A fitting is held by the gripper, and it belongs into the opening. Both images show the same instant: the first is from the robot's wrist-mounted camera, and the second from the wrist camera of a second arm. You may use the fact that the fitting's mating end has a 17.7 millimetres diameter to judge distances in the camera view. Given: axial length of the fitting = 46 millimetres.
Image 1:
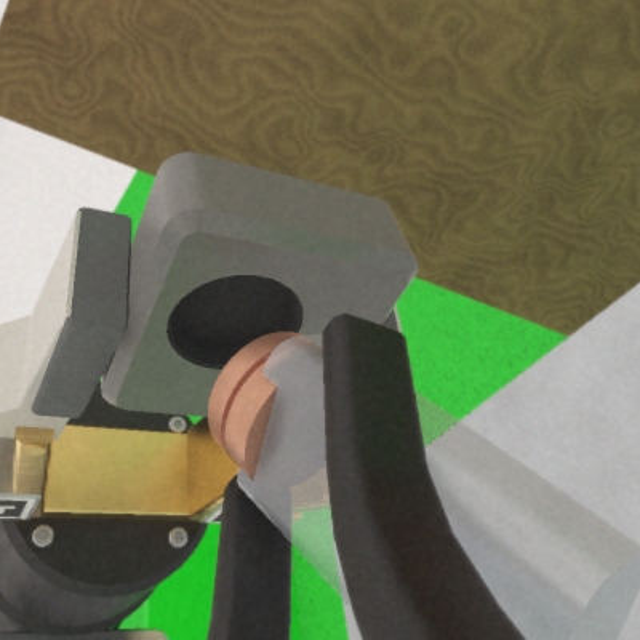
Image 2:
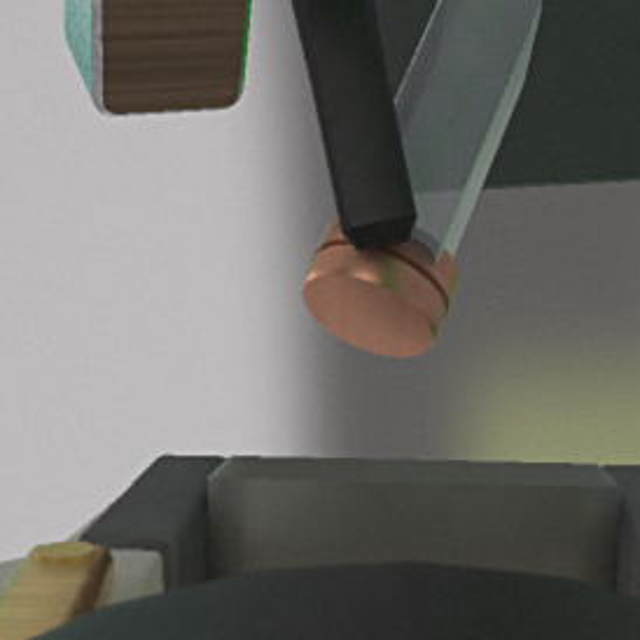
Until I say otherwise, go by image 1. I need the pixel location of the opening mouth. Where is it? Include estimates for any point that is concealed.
[236, 325]

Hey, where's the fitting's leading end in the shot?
[263, 390]

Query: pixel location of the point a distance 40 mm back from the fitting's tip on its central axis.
[520, 613]

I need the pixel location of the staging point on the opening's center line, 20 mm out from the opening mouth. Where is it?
[256, 435]

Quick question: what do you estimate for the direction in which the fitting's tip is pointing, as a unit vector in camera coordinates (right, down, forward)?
[-0.61, -0.36, 0.71]

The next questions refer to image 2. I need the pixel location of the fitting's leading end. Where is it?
[367, 317]

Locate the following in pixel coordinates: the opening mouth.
[370, 460]

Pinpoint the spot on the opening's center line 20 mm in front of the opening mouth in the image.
[374, 288]

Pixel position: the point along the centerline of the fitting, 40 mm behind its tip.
[473, 67]

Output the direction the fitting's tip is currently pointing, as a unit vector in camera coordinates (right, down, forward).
[-0.34, 0.89, -0.31]

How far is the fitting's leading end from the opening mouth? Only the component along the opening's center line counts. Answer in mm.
17.4 mm

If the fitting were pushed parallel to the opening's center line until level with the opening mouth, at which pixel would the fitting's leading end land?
[364, 461]

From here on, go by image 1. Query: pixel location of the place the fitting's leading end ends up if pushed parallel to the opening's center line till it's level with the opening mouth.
[244, 296]

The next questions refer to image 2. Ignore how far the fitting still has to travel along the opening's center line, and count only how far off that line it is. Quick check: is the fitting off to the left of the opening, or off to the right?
It's off to the left.

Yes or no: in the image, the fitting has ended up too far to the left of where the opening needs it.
Yes

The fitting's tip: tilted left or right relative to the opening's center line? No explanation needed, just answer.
left

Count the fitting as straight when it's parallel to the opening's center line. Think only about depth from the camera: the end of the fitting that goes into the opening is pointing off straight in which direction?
Toward the camera

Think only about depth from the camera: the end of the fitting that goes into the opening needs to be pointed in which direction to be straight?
Away from the camera

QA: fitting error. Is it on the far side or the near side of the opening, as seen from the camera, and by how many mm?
Far side, 6.2 mm

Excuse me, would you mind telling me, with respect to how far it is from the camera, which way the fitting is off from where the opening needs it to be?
Too far from the camera
